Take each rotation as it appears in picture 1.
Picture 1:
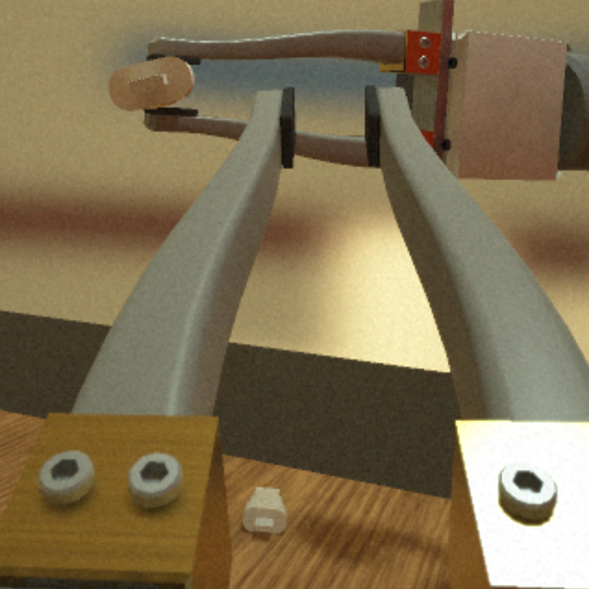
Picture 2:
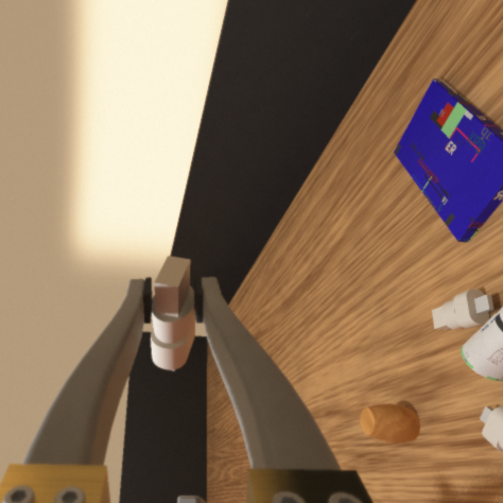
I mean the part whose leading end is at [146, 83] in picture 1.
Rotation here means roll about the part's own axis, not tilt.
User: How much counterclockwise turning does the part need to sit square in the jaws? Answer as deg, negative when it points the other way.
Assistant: -17
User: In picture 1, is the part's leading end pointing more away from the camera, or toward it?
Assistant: Toward
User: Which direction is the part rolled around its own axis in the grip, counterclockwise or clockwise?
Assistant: Counterclockwise
